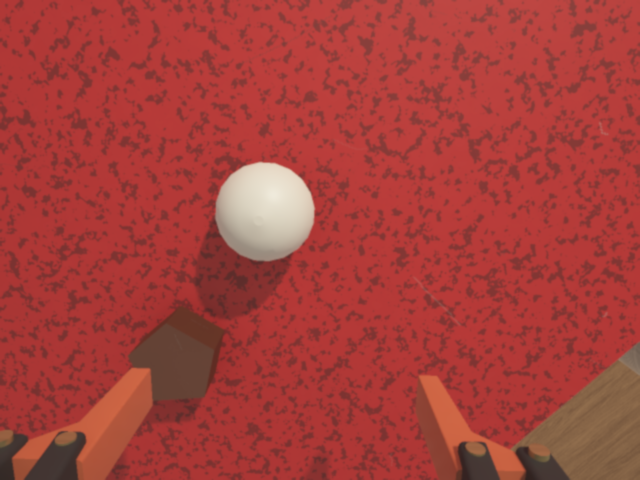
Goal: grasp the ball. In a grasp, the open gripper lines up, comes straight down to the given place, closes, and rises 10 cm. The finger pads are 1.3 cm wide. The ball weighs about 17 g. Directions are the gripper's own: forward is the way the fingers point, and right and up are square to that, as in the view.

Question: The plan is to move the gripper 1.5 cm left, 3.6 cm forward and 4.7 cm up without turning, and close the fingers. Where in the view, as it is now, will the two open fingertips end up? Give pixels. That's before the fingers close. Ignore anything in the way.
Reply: [140, 222] and [367, 228]

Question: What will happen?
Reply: It's held firmly, and lifts cleanly.

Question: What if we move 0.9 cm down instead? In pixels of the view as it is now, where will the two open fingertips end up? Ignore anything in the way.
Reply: [153, 412] and [414, 419]

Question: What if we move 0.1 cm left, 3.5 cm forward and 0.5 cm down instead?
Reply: [183, 351] and [395, 357]

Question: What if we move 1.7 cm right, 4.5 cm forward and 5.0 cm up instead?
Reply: [229, 215] and [446, 220]

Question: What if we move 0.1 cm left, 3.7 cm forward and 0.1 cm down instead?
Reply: [182, 339] and [394, 345]

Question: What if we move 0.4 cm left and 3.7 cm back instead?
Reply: [76, 470] and [431, 479]

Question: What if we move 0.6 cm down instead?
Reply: [152, 403] and [415, 410]
